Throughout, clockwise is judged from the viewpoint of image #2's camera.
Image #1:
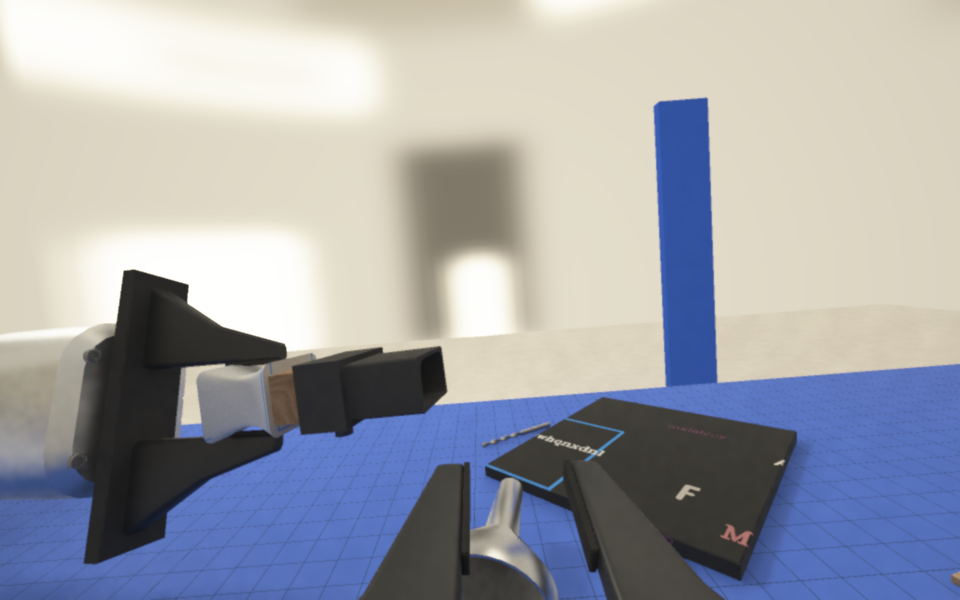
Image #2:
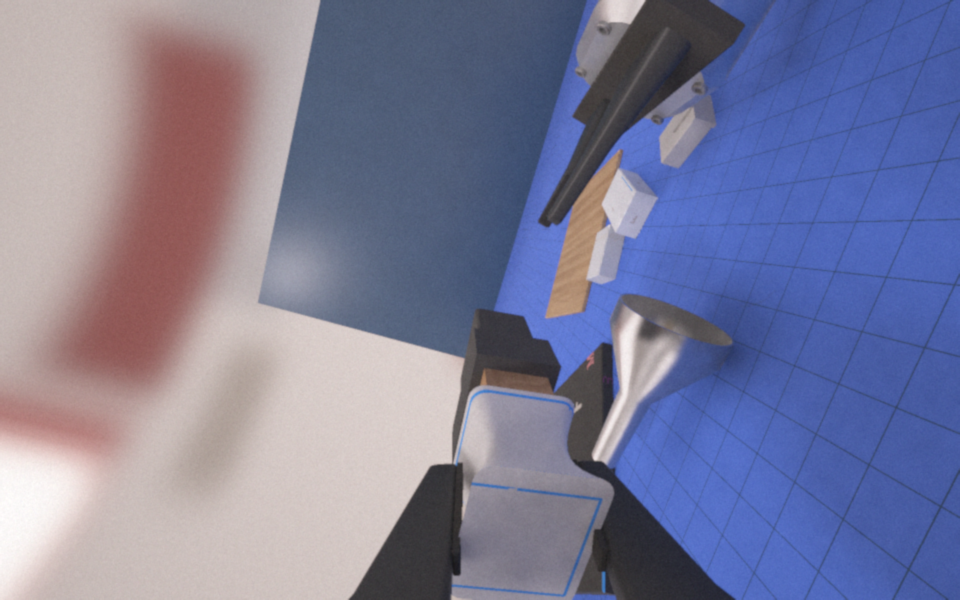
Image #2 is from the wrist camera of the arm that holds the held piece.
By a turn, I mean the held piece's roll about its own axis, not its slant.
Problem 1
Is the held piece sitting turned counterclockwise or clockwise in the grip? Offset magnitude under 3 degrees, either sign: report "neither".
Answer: Clockwise
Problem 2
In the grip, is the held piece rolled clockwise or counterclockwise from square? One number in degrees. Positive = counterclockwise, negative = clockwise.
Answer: -12
